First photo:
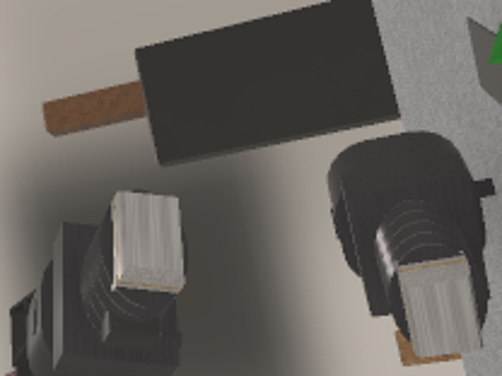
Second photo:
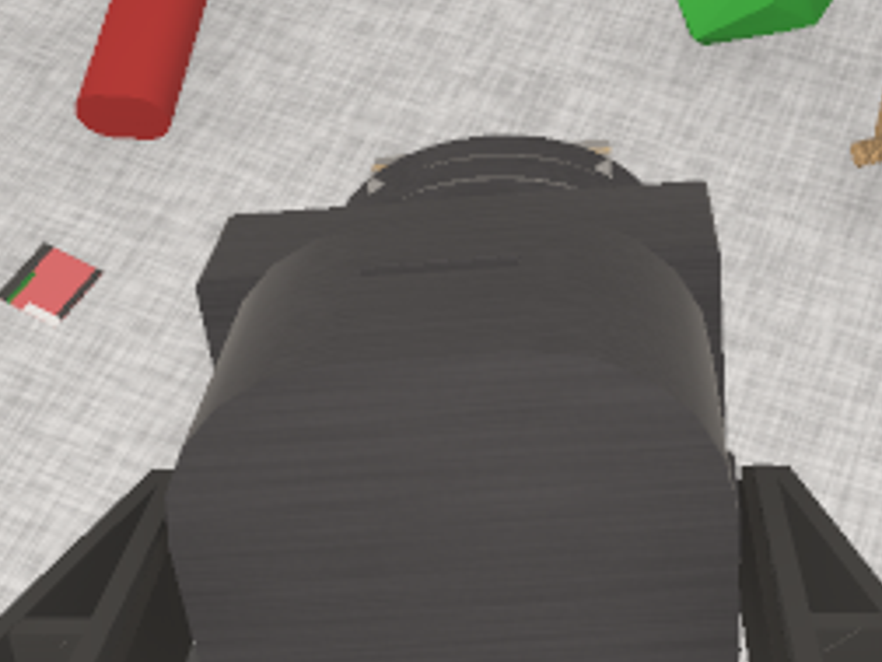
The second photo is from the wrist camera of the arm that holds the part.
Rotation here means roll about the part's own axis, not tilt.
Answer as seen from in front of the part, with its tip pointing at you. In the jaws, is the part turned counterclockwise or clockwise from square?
clockwise
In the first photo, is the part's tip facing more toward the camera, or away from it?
toward
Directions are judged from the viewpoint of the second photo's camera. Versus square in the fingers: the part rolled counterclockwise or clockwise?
counterclockwise
